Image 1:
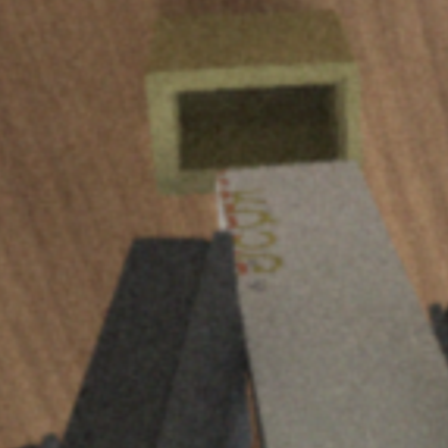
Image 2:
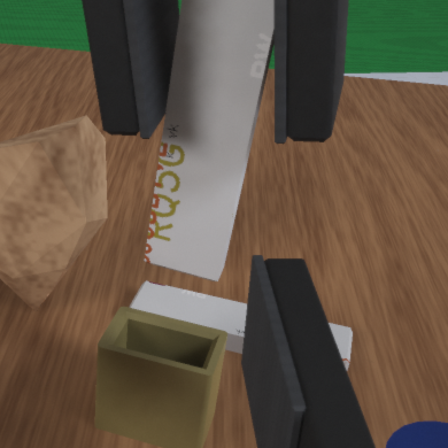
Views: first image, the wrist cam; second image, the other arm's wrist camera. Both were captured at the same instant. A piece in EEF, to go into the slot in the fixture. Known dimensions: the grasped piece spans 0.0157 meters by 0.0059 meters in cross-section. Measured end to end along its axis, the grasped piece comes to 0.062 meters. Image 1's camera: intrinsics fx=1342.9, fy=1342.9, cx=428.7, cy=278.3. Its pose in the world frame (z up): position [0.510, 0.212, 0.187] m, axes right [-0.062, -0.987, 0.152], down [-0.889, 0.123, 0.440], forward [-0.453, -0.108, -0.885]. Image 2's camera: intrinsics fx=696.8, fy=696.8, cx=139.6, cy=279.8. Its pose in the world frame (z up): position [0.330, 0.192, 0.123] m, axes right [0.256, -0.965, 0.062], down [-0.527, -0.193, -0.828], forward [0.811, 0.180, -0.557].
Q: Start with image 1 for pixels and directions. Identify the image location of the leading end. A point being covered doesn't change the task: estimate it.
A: [286, 187]
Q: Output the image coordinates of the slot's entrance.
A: [257, 130]
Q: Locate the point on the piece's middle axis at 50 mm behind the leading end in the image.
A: [358, 420]
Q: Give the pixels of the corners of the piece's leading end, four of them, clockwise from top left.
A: [223, 176], [346, 165], [348, 198], [226, 209]
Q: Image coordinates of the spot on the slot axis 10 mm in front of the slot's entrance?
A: [260, 158]
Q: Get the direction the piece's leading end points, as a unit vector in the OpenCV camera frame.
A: [-0.21, -0.44, 0.88]
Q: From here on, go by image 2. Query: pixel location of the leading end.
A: [183, 267]
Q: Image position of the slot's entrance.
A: [163, 338]
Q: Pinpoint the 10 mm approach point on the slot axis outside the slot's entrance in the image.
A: [167, 302]
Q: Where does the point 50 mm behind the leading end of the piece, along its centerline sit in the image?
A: [229, 20]
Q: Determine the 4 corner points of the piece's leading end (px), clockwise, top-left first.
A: [154, 253], [218, 271], [213, 281], [149, 263]
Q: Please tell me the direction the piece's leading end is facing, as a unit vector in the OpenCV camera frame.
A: [-0.12, 0.81, 0.57]
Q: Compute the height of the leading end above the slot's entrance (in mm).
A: 20 mm
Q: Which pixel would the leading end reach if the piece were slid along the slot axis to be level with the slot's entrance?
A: [175, 341]
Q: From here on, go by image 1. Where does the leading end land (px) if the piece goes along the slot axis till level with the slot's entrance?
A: [277, 128]
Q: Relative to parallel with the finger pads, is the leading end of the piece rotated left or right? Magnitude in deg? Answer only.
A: left, 12°
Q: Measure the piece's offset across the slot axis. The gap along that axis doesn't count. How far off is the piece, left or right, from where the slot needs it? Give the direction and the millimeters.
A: 3 mm right
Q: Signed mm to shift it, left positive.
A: 3 mm
